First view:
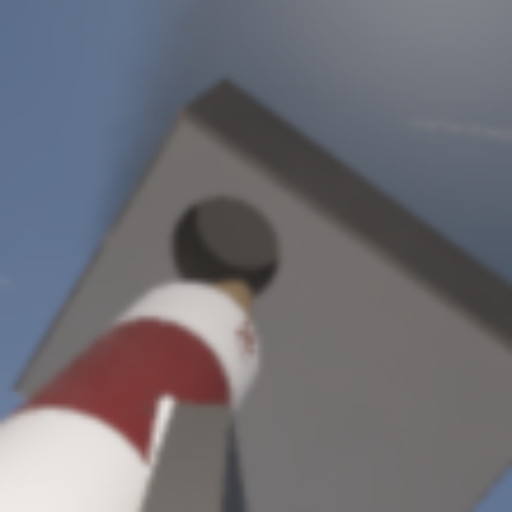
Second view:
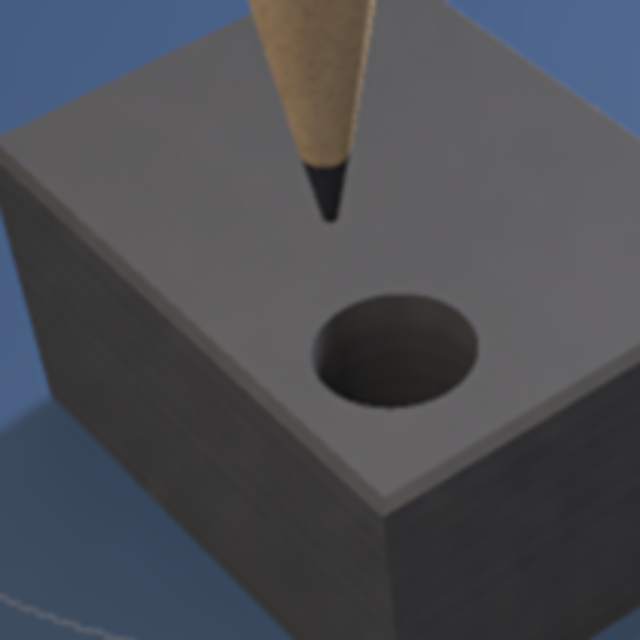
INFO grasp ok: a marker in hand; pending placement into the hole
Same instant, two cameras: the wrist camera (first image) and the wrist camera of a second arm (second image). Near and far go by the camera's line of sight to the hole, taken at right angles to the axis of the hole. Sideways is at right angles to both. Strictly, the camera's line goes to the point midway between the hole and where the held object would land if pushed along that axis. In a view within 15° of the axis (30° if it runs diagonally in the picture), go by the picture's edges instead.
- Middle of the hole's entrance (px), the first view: (225, 251)
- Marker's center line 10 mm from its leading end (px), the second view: (323, 130)
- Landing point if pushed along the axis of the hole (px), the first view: (261, 257)
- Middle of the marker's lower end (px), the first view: (247, 284)
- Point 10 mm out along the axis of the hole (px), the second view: (387, 269)
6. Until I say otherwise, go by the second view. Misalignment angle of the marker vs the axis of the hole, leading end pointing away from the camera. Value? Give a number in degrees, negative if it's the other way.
+3
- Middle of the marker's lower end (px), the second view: (330, 217)
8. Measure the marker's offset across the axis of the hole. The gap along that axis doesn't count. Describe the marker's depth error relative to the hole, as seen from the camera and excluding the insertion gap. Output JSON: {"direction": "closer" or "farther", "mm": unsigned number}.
{"direction": "farther", "mm": 2.7}
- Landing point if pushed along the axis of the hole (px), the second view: (344, 335)
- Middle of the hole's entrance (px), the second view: (394, 349)
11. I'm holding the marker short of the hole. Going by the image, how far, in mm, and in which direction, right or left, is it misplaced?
4.7 mm, left
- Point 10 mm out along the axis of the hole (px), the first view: (213, 269)
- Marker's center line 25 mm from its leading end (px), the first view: (204, 334)
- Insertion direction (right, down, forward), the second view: [0.06, 0.61, 0.79]
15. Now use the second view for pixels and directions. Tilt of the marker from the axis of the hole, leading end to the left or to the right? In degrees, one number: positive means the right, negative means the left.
-2
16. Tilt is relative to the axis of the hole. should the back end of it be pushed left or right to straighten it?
left
